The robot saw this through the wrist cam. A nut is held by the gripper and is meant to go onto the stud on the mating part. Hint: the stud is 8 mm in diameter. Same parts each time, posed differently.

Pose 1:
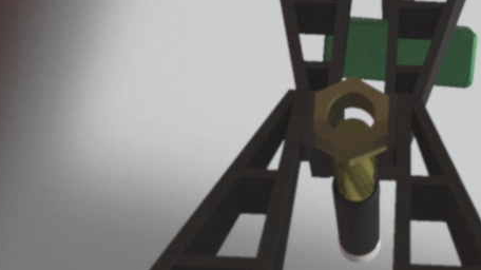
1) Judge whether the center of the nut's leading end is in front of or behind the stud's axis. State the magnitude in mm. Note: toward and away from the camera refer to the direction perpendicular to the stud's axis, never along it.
0 mm

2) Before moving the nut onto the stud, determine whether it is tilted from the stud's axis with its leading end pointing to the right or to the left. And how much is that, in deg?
0°
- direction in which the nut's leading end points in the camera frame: [-0.01, 0.40, 0.92]

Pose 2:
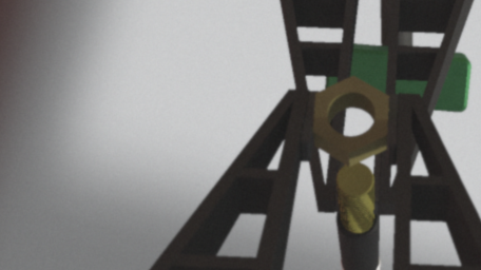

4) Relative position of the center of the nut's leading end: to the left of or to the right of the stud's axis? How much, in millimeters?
0 mm

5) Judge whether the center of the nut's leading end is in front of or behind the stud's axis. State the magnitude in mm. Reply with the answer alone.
0 mm

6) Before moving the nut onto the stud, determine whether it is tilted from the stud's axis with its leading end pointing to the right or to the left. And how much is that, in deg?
0°
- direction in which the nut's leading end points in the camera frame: [-0.01, 0.40, 0.92]

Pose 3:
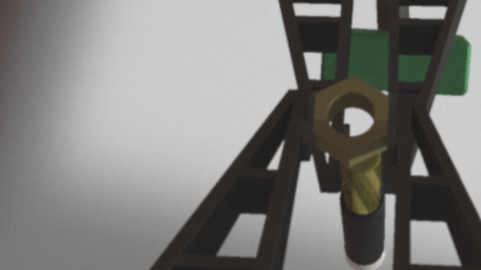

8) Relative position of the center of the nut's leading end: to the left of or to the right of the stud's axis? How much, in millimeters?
left, 1 mm

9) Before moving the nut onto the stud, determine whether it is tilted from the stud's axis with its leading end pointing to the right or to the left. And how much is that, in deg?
0°
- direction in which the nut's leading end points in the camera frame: [-0.01, 0.40, 0.92]

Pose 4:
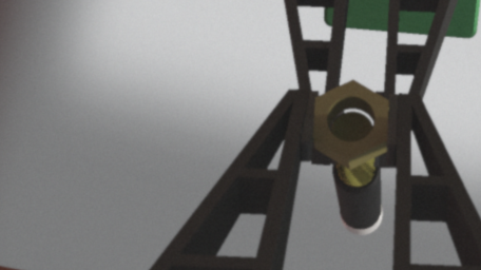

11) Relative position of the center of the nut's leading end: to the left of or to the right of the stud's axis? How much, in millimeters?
0 mm

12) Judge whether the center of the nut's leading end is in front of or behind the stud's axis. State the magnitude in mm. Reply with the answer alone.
0 mm

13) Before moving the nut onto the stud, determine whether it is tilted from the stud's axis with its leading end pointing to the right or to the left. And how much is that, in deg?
0°
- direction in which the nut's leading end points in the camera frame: [0.00, 0.31, 0.95]

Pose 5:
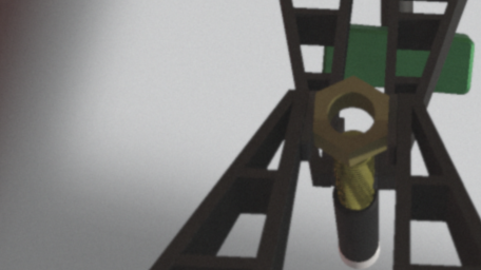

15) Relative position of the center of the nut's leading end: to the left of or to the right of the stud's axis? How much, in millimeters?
0 mm

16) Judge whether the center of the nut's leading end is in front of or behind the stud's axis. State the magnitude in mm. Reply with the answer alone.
0 mm

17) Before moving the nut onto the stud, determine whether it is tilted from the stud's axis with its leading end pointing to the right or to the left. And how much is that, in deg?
0°
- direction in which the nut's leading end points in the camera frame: [-0.02, 0.40, 0.91]

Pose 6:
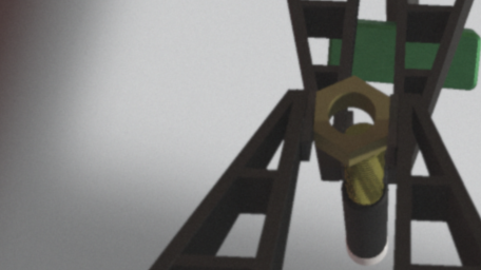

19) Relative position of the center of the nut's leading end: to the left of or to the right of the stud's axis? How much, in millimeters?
left, 2 mm

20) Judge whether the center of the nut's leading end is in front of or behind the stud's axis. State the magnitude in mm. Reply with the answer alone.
0 mm

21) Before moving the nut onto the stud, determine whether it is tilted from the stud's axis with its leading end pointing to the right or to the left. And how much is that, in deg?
left, 3°
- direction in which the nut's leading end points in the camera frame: [-0.06, 0.41, 0.91]

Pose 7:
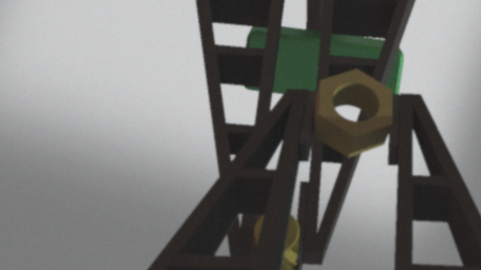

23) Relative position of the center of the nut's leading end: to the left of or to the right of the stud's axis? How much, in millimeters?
right, 10 mm

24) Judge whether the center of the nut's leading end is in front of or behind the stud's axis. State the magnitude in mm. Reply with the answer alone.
behind, 20 mm

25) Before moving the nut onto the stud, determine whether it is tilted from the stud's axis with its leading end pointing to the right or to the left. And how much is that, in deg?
left, 5°
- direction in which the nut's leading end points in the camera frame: [-0.22, 0.57, 0.79]

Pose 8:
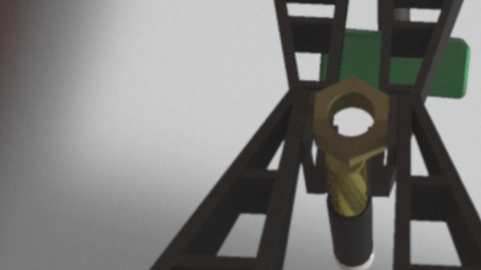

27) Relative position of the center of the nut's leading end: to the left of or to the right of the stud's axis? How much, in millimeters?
right, 2 mm

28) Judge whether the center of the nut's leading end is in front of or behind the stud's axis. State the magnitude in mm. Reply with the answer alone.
0 mm

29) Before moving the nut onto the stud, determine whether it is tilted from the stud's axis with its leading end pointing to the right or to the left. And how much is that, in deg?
0°
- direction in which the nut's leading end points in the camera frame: [-0.01, 0.40, 0.92]
